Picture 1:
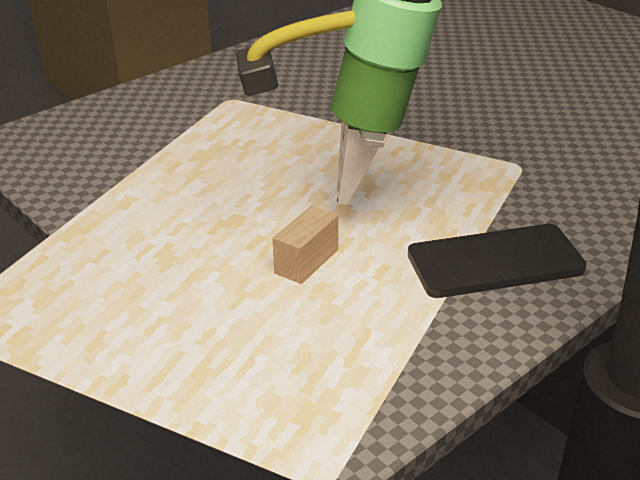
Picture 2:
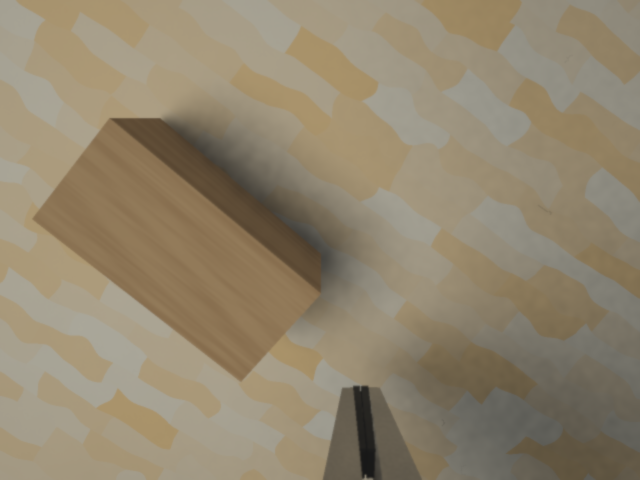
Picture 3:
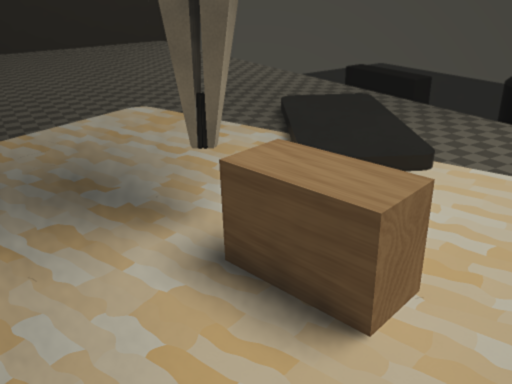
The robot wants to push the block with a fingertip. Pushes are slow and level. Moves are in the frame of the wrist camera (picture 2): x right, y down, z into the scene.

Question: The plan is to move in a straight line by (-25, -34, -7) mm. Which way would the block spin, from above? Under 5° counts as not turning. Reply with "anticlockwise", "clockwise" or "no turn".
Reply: anticlockwise

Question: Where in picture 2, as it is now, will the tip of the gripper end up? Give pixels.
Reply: (263, 271)

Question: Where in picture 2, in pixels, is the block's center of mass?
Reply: (197, 238)
